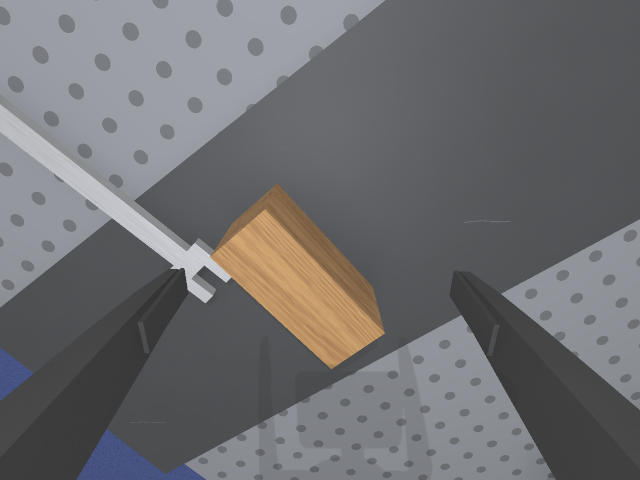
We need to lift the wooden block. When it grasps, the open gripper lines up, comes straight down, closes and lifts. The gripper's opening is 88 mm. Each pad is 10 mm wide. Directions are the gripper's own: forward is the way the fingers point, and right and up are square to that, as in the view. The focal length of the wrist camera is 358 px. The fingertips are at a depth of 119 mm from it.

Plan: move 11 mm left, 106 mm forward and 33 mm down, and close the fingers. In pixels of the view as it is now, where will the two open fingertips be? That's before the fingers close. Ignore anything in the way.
[233, 244] and [370, 246]

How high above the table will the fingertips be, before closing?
26 mm

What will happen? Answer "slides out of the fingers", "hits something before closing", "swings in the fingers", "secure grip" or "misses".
hits something before closing
